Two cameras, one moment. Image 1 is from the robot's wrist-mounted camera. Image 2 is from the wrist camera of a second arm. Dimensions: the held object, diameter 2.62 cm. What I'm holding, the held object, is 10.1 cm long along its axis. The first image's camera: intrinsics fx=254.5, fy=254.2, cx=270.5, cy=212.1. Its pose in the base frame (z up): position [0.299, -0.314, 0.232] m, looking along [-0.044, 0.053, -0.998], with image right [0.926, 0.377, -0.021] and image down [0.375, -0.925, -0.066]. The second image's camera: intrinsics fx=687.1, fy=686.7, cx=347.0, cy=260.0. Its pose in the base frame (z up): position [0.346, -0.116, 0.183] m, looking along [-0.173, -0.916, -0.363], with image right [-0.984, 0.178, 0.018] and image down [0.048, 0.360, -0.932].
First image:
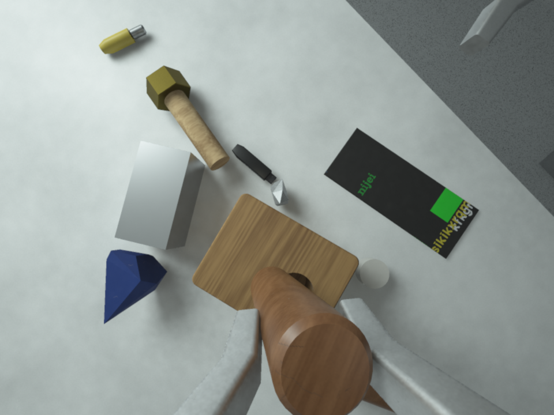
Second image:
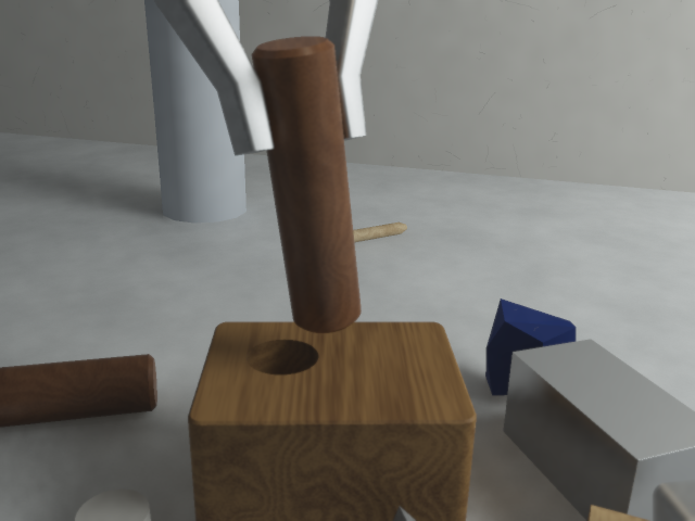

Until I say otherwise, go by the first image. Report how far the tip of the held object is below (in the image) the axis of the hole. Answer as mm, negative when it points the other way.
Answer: -7.5
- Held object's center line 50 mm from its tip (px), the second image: (311,195)
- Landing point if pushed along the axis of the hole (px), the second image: (327,354)
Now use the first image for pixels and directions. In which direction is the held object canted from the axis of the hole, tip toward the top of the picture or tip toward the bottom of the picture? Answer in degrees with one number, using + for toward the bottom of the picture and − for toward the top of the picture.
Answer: 1
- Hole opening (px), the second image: (282,356)
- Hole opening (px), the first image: (294,292)
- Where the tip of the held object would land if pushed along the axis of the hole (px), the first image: (271,281)
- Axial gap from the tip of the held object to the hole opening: 16.1 mm
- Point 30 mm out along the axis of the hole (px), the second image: (281,284)
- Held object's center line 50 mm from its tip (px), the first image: (286,309)
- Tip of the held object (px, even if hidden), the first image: (271,287)
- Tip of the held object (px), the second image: (327,317)
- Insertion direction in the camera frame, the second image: [-0.02, 0.93, 0.36]
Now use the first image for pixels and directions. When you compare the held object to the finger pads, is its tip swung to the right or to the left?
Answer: Left
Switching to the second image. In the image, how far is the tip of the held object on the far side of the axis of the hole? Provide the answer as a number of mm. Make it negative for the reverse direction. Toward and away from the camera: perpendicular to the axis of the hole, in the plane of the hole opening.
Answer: 0.9
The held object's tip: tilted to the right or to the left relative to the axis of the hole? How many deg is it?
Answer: Right, 7 degrees
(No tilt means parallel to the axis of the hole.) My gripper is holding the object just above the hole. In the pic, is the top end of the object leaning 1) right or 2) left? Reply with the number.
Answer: 2
